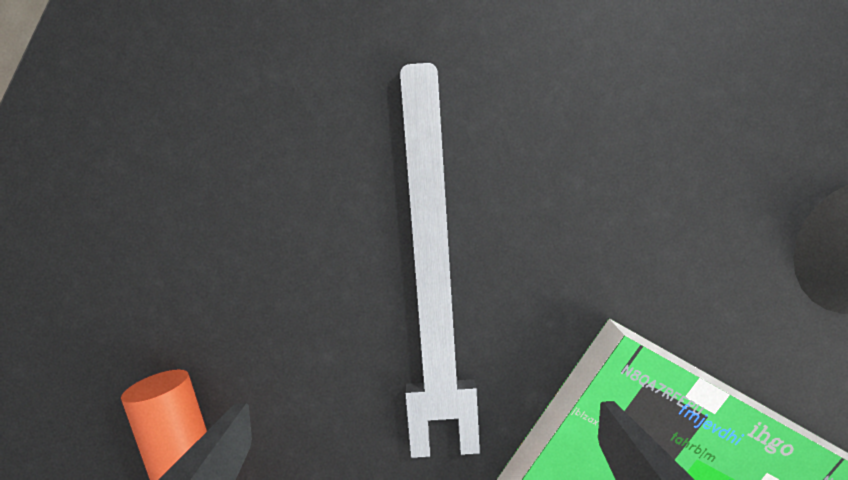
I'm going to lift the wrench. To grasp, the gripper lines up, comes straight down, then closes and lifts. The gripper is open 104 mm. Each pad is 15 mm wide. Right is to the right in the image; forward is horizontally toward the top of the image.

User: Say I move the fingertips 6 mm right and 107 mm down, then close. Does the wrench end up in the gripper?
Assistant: Yes.

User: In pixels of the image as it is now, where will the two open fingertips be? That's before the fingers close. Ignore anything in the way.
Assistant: (332, 299) and (541, 298)

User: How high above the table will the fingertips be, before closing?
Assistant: 6 mm

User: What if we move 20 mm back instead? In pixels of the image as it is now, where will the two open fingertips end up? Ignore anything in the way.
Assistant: (255, 478) and (593, 476)

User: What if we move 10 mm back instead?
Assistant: (252, 451) and (596, 449)

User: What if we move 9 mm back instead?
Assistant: (252, 448) and (596, 446)

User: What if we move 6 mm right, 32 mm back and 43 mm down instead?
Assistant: (306, 430) and (571, 429)

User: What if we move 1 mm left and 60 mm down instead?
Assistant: (296, 337) and (549, 336)

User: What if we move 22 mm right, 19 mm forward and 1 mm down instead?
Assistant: (323, 361) and (679, 359)

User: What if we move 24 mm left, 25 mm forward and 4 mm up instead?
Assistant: (150, 349) and (523, 347)
